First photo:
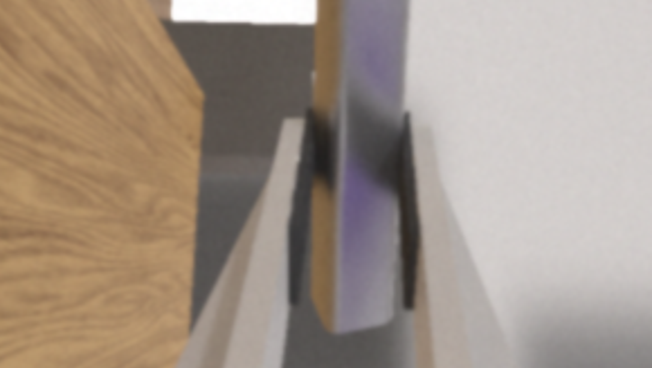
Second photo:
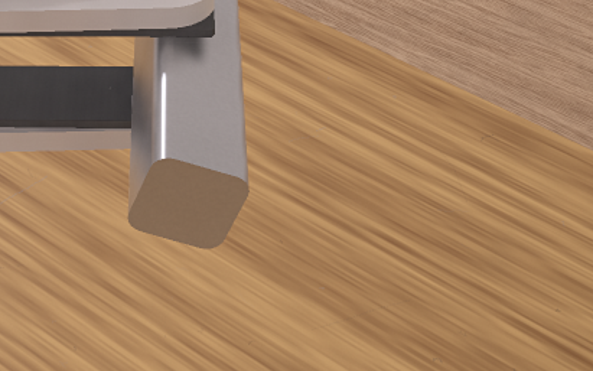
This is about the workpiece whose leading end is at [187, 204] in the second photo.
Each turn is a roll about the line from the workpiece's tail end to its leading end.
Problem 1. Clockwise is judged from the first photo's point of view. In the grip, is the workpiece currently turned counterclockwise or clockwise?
counterclockwise

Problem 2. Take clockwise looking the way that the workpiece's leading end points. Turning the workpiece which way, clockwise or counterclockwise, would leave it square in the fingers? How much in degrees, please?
20° clockwise

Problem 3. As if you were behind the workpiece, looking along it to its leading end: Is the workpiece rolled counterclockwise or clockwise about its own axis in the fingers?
counterclockwise

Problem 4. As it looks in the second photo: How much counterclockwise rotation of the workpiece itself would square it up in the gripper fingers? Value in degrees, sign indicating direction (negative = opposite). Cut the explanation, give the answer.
+20
